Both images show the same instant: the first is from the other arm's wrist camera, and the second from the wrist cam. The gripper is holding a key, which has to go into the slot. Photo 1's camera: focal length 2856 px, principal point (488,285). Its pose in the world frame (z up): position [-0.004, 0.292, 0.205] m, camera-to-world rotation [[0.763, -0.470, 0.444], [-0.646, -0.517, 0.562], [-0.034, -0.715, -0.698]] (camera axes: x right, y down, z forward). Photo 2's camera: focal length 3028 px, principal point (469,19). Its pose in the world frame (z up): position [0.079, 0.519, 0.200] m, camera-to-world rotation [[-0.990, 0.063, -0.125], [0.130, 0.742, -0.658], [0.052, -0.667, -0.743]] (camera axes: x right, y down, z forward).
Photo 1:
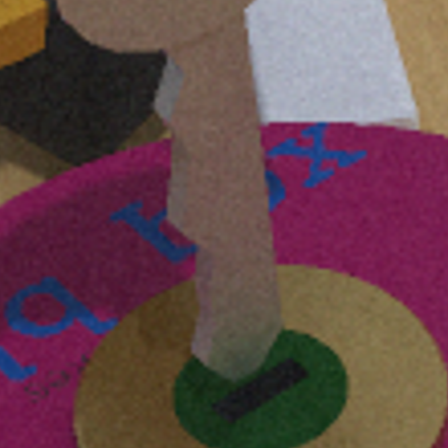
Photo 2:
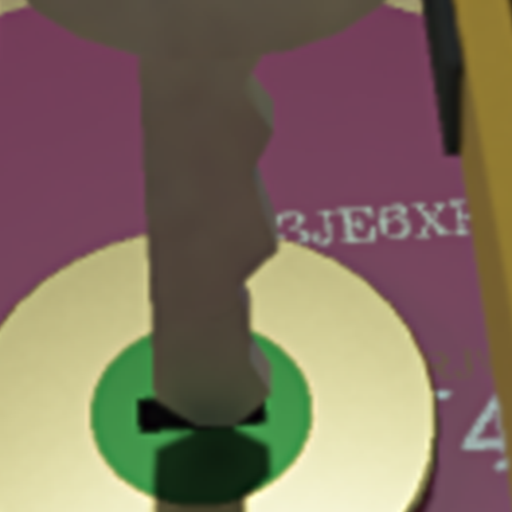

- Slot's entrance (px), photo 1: (260,390)
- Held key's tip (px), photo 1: (238,367)
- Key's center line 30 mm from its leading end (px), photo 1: (195,53)
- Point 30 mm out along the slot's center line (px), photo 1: (220,80)
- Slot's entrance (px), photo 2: (201,411)
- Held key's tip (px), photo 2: (216,411)
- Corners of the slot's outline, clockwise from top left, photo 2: (135,398), (264,388), (268,424), (138,435)
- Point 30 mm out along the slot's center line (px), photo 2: (193,76)
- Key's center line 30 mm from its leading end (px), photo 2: (210,71)
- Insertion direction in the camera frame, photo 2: [-0.05, 0.67, 0.74]
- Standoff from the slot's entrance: 2 mm
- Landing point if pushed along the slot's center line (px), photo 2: (217,430)
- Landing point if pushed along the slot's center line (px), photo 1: (241,386)

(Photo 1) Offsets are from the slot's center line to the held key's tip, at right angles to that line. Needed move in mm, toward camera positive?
1 mm

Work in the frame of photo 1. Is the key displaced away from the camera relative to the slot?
Yes

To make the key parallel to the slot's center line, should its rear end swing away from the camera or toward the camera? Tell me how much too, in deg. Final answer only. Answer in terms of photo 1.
0 deg
